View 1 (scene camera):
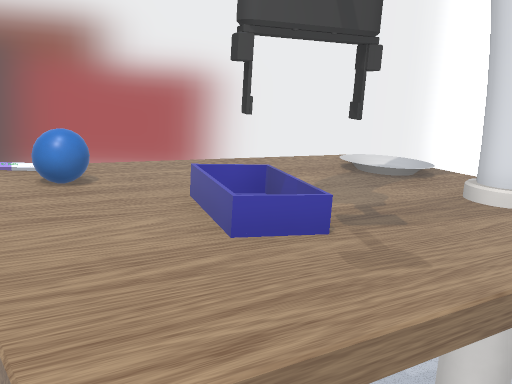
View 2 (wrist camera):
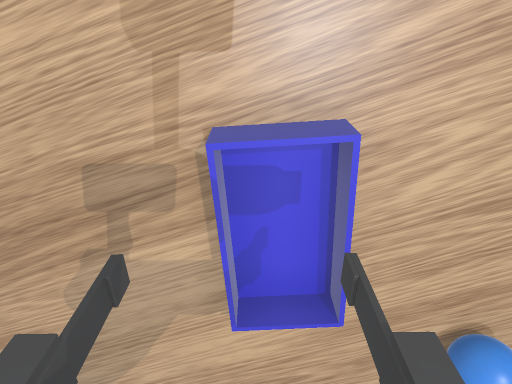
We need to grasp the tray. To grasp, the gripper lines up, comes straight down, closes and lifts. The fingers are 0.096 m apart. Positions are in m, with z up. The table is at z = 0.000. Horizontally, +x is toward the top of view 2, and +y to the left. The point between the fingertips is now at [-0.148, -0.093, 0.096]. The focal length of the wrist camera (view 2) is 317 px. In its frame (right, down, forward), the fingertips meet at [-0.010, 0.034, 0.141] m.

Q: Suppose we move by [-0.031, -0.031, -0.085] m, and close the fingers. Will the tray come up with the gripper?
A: Yes

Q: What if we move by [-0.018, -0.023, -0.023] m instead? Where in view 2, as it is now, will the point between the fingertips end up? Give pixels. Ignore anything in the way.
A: [280, 264]

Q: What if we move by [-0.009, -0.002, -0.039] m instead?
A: [243, 234]

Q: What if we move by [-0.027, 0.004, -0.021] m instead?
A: [230, 279]

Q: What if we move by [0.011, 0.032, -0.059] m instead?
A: [186, 185]
